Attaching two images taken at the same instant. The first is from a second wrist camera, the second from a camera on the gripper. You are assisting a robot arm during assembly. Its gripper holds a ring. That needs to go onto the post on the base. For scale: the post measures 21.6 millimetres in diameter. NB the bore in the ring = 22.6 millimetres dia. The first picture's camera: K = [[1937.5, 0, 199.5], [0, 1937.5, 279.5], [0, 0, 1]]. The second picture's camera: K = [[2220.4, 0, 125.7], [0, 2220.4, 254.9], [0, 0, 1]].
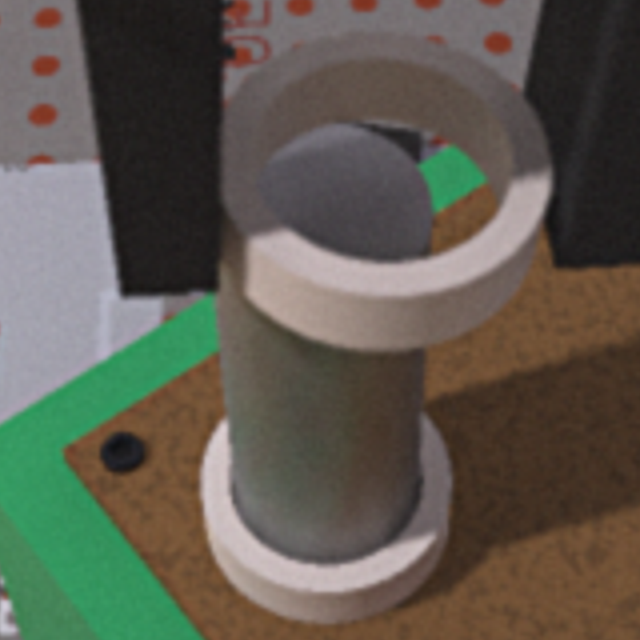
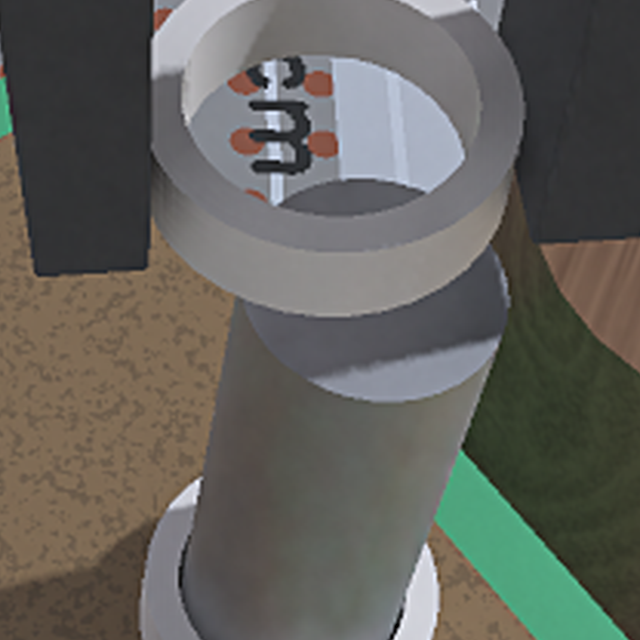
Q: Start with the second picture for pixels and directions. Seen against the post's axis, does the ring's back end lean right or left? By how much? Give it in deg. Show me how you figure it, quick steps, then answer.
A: Leading end at (322,164)
10 mm back along its center line: (332,83)
If it were straight, that would be at (341,83)
The difference has a component of 8.4 px left
At about 13.37 px/mm, that's 8.4 / 13.37 = 0.6 mm
Its back end leans asin(0.6 / 10) = 3° that way, so its leading end points right
Final answer: left, 3°
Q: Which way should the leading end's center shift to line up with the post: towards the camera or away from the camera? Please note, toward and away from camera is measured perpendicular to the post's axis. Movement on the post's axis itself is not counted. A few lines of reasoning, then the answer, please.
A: The second picture: leading end at (322,164), post at (374,286)
The first picture: leading end at (374,216), post at (318,209)
Let g be the gap along the axis, d the offset away from the second picture's camera, and s the offset to the right in the second picture
s ≈ -6.3 mm
In the second picture it looks 8.1 mm out along the axis: 0.59 g + 0.81 d + 0.02 s = 8.1
In the first picture it looks -0.8 mm out along the axis: 0.6 g - 0.77 d + 0.19 s = -0.8
Solving: g = 7.1 mm, d = 5.0 mm
Final answer: towards
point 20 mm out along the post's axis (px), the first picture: (315,69)
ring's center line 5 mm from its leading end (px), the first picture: (378,182)
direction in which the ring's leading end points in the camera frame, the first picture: [0.00, 0.58, 0.82]
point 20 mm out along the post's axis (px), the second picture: (417,130)
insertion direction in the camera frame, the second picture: [-0.07, 0.58, 0.81]
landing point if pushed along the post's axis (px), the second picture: (310,218)
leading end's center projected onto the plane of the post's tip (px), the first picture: (373,263)
